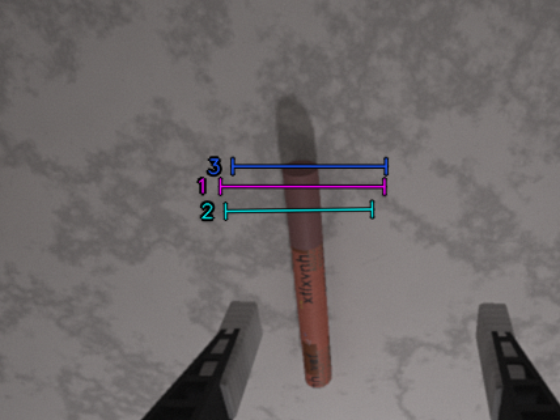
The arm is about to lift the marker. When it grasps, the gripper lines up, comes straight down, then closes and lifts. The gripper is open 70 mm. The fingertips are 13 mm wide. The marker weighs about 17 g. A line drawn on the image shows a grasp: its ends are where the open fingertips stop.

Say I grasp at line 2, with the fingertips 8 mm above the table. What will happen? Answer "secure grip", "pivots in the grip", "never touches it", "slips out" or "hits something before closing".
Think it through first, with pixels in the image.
Open fingertips: [225, 211] and [372, 209]
Way in: clear.
The fingers overlap it by 8 mm from their tips.
Width at the pads: 16 mm
Once gripped, the pads press on it about 5° from head-on.
Weight: about 17 g
Center of mass: [310, 286], 47 mm horizontally from the middle of where it's gripped
The pads can hold that.
Answer: secure grip
